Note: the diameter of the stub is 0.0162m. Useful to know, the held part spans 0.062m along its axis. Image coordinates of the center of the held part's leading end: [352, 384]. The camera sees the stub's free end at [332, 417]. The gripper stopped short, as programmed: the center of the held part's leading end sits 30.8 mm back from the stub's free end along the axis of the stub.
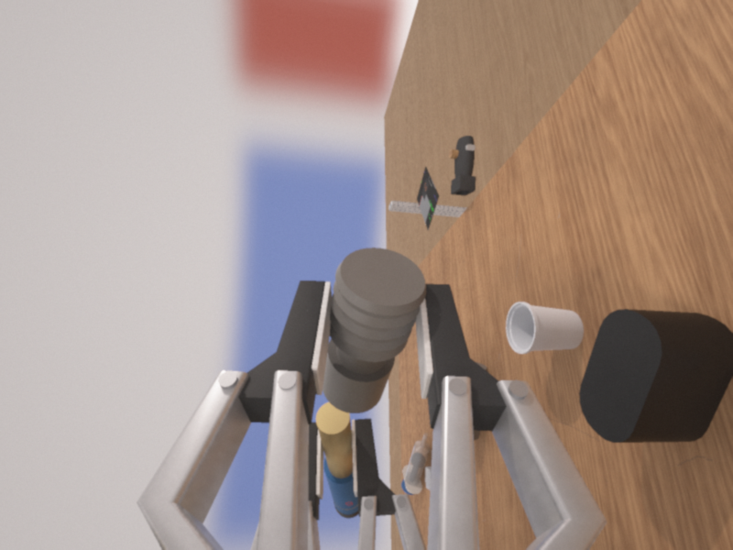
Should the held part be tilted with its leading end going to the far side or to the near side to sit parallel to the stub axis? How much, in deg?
0 deg

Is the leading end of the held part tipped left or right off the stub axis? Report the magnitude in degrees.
Left, 12 deg

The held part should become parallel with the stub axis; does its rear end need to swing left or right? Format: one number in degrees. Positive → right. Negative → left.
-12

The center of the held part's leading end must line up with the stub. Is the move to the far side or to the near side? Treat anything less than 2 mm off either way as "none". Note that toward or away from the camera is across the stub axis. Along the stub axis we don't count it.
Far side

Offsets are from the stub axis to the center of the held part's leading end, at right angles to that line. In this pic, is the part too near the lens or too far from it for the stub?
Too near

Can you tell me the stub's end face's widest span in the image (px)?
35 px

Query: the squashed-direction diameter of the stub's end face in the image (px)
32 px

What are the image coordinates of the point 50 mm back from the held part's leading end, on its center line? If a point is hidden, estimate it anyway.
[375, 301]

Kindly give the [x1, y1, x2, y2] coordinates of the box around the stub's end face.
[315, 401, 349, 434]

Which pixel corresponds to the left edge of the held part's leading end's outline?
[321, 387]

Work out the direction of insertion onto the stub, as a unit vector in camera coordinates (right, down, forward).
[0.03, 0.72, 0.69]

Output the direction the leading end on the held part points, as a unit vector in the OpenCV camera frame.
[-0.18, 0.74, 0.65]

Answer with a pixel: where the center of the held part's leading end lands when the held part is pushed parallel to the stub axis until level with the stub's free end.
[356, 418]
